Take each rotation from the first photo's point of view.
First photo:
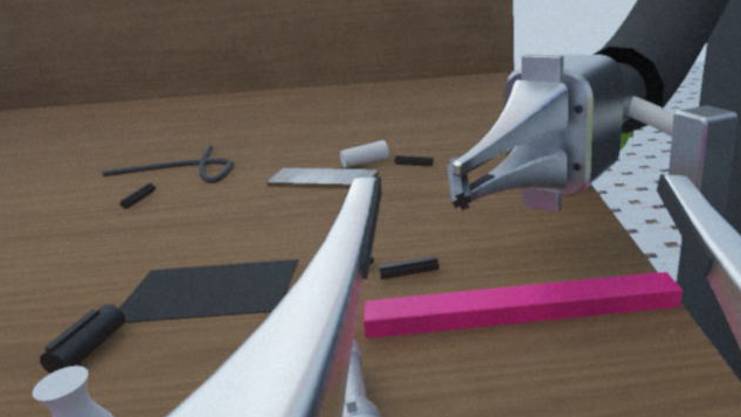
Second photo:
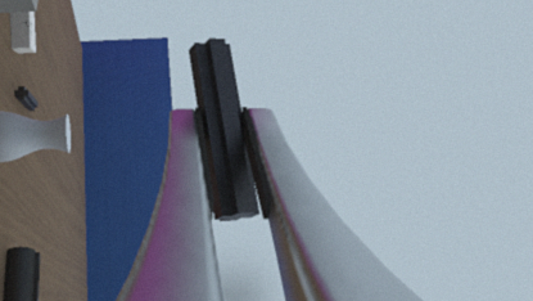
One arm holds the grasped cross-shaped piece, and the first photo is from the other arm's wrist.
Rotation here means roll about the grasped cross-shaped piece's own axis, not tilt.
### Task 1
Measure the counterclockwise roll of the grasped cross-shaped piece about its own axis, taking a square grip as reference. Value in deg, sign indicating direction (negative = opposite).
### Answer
19

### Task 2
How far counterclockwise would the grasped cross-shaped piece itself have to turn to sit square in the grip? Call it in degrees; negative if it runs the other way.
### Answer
-19
